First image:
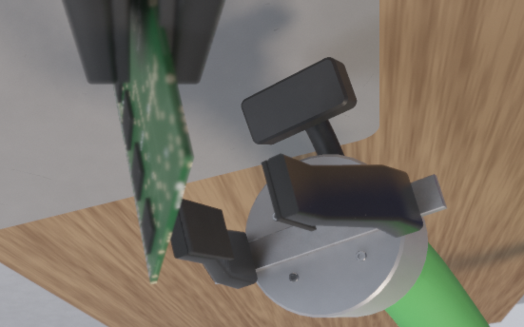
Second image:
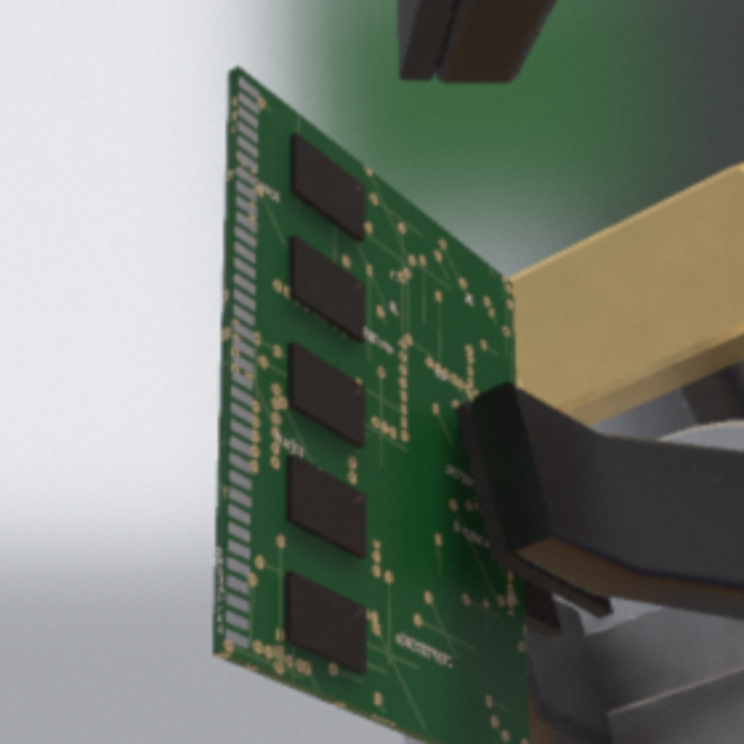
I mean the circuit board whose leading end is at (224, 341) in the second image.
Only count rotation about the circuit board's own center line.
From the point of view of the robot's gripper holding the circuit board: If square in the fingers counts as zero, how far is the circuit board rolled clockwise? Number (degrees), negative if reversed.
-10
